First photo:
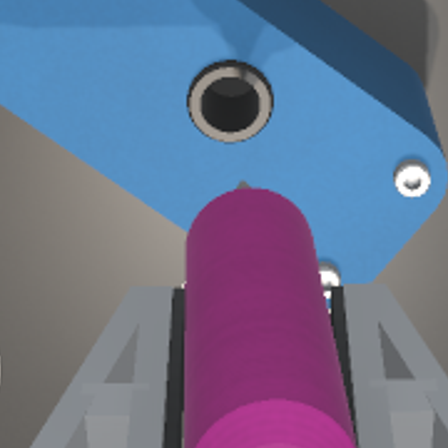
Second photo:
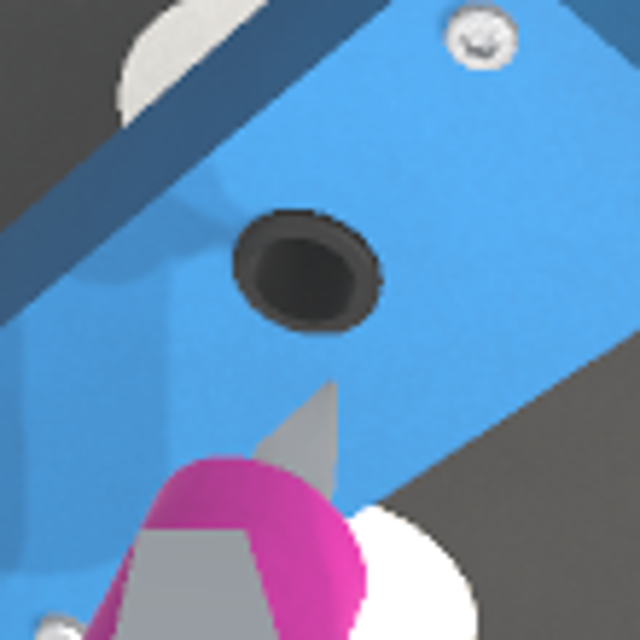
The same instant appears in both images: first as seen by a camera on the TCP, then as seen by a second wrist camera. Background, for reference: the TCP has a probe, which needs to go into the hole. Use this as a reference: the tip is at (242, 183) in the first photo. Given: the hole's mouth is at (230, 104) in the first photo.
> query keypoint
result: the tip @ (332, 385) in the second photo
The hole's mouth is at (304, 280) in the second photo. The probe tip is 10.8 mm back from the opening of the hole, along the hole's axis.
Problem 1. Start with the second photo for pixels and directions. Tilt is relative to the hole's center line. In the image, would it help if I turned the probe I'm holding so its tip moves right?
No
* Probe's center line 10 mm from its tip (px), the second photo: (284, 492)
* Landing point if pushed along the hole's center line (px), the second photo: (360, 274)
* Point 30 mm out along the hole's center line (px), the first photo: (226, 258)

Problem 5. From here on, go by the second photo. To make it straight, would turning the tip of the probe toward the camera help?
Yes

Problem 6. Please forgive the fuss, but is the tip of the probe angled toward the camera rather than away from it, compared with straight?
No
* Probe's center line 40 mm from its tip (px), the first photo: (265, 409)
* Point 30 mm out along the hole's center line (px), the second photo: (202, 630)

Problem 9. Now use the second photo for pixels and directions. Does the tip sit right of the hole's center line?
Yes

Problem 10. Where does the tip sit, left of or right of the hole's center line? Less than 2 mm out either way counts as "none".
Right

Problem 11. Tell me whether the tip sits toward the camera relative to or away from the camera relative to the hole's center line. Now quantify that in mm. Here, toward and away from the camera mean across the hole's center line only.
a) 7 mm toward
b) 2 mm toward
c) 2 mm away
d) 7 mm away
b
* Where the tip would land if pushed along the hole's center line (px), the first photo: (243, 134)
